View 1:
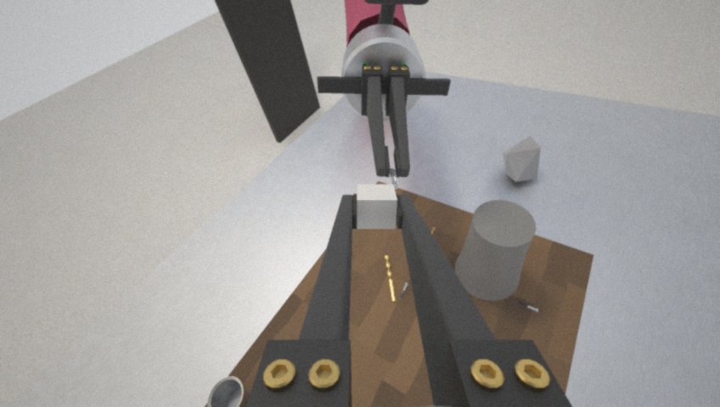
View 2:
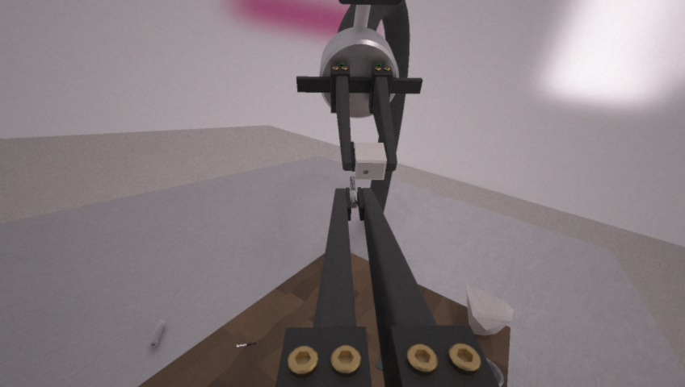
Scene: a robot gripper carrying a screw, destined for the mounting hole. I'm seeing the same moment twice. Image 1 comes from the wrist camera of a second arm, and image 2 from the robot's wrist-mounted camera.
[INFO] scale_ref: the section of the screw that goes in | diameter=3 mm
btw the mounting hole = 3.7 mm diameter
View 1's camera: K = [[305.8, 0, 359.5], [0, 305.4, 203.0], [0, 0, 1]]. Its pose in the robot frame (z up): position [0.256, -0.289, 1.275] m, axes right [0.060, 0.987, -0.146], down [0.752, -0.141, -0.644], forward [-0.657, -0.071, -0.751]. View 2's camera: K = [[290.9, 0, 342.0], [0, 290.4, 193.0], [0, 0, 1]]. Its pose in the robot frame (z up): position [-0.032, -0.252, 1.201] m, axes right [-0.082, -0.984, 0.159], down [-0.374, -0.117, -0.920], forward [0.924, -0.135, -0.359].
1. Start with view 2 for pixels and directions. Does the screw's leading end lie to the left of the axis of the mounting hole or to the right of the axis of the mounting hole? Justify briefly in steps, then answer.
Tip at (352, 177), mounting hole at (365, 172)
Gap along the axis ≈ 8.5 mm
Pushed straight in, it lands at (351, 168)
Its miss has a component of 13.7 px to the left
Scale that way ≈ 1.57 px/mm
Offset = 13.7 / 1.57 = 8.7 mm
Final answer: left
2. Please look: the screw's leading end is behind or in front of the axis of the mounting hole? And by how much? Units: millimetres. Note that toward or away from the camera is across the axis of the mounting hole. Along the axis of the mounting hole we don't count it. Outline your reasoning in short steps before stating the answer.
View 2: tip at (352, 177), mounting hole at (365, 172)
View 1: tip at (395, 187), mounting hole at (380, 198)
Let g be the gap along the axis, d the offset away from view 2's camera, and s the offset to the right in view 2
s ≈ -8.7 mm
In view 2 it looks 1.9 mm out along the axis: 0.65 g + 0.76 d + 0.03 s = 1.9
In view 1 it looks 5.5 mm out along the axis: 0.44 g - 0.86 d + 0.24 s = 5.5
Solving: g = 8.5 mm, d = -4.5 mm
Final answer: in front, 4.5 mm
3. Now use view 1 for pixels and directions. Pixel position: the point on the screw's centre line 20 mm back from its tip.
(392, 174)
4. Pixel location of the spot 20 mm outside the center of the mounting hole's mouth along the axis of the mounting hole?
(378, 184)
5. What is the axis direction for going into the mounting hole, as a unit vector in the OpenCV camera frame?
[0.00, 0.45, -0.89]
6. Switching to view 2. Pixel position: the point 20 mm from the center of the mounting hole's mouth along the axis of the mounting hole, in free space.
(368, 194)
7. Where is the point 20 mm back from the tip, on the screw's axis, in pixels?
(353, 200)
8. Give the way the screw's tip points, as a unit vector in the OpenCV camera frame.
[-0.01, -0.69, 0.73]
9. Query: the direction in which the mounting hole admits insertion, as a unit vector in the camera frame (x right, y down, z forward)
[-0.01, -0.70, 0.72]
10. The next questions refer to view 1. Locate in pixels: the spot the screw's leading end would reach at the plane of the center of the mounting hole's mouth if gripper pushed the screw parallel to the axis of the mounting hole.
(397, 193)
